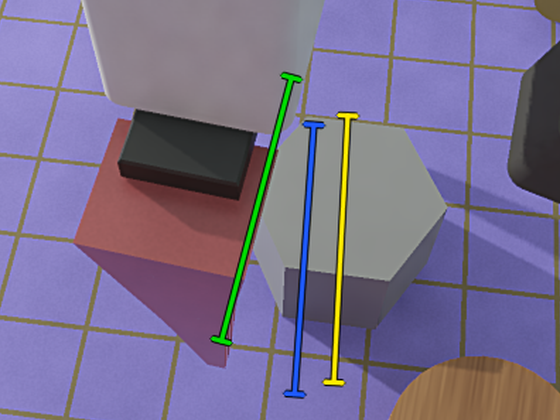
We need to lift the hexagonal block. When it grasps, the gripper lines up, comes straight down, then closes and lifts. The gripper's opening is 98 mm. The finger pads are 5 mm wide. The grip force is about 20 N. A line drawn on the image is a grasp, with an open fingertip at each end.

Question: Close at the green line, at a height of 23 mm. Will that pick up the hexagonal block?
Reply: No
